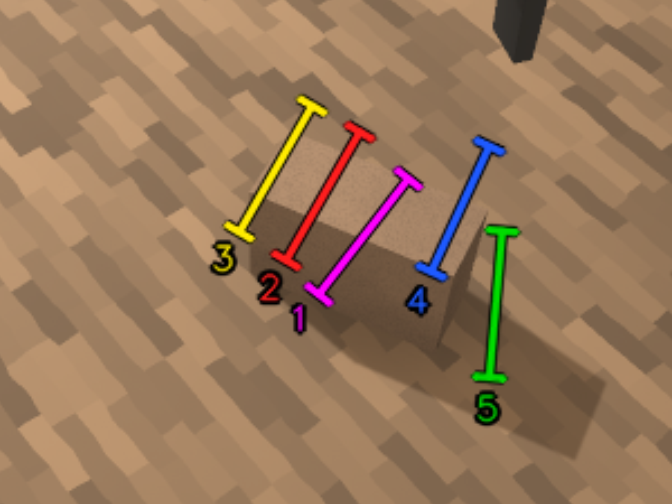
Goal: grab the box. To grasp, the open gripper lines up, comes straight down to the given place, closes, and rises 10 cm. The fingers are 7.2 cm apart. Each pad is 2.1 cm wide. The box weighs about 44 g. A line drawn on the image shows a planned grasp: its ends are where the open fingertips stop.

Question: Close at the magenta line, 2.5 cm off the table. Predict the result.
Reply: It's held firmly, and lifts cleanly.
